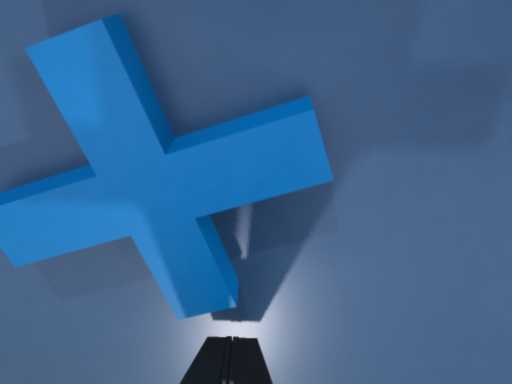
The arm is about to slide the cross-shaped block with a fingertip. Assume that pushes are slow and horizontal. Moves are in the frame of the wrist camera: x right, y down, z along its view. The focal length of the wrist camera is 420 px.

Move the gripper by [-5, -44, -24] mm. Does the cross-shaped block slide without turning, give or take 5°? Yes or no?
No
